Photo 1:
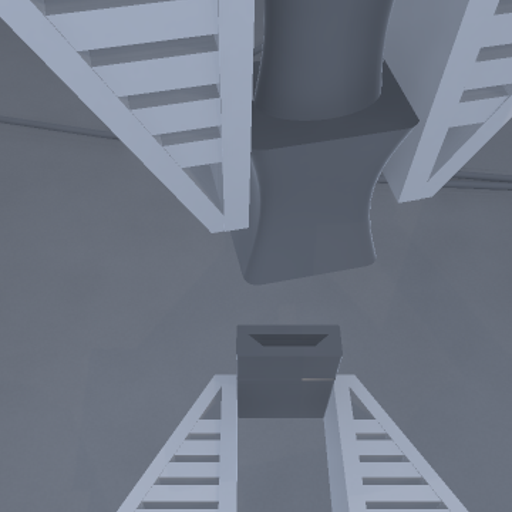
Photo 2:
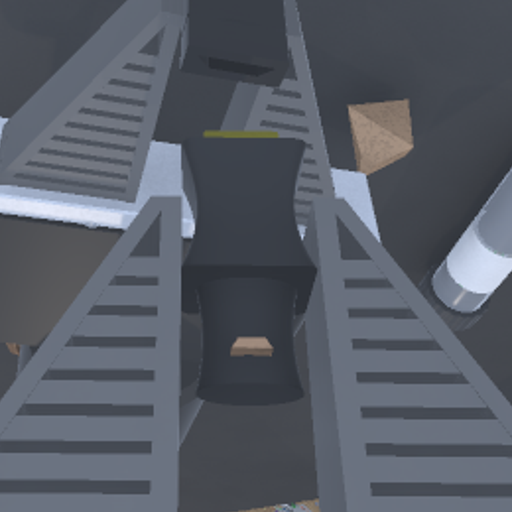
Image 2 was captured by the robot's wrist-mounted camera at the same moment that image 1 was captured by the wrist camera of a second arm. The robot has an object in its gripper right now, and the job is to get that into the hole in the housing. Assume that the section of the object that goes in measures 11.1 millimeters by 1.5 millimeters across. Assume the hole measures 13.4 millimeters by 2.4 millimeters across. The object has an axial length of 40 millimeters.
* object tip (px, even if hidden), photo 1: (295, 266)
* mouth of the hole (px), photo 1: (288, 340)
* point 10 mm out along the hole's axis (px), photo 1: (293, 303)
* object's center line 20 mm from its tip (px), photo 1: (310, 148)
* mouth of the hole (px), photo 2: (234, 67)
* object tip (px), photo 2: (240, 134)
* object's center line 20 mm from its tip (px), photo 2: (244, 248)
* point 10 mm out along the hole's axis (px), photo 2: (236, 112)
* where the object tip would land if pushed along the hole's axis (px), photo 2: (237, 58)
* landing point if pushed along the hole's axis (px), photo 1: (287, 330)
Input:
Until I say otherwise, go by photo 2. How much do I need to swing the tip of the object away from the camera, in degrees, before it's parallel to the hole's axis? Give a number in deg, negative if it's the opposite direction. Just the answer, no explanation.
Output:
1
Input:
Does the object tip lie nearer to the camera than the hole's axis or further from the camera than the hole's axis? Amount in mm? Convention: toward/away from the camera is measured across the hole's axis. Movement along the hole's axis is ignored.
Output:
2 mm nearer
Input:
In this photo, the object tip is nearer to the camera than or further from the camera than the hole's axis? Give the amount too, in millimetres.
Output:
2 mm nearer
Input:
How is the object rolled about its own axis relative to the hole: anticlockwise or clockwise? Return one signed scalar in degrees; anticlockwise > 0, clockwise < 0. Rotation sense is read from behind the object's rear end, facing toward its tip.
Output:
13
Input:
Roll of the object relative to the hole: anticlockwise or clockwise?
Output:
anticlockwise
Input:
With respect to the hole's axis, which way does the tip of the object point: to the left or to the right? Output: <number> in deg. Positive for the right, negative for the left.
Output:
0
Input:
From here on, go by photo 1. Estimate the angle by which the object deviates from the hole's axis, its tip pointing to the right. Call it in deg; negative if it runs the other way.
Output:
0
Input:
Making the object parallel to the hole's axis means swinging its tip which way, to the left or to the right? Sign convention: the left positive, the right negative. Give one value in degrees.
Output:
0
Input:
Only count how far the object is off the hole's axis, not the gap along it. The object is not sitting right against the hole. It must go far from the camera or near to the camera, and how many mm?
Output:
Near to the camera, by 2 mm.
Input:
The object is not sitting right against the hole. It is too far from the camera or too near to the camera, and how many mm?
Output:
Too far from the camera, by 2 mm.
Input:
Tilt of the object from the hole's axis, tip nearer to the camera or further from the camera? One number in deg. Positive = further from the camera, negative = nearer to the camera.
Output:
1
